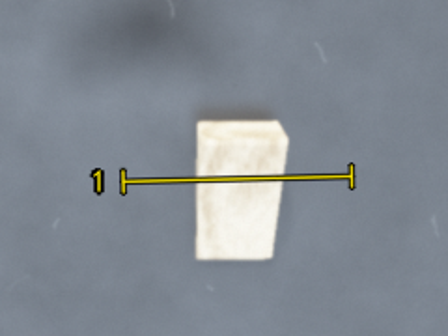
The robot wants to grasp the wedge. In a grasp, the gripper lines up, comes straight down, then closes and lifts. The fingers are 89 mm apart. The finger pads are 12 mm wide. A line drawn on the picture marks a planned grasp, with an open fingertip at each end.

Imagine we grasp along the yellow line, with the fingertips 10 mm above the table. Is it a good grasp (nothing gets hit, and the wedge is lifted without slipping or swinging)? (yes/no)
yes
